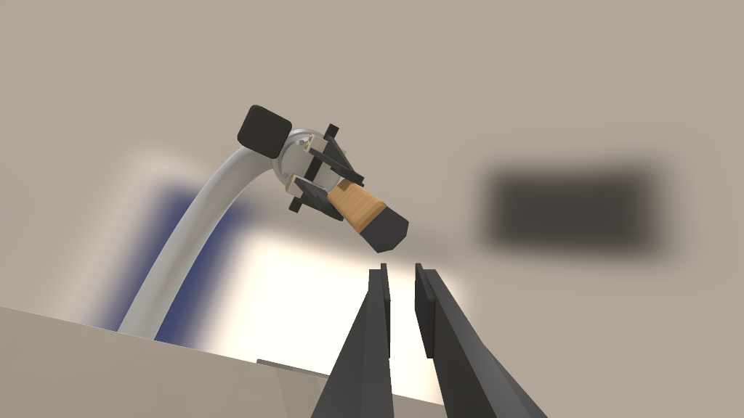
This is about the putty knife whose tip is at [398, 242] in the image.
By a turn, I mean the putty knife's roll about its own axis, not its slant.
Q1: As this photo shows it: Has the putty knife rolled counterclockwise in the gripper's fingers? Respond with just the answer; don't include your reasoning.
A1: no
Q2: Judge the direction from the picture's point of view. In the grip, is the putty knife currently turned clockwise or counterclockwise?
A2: clockwise
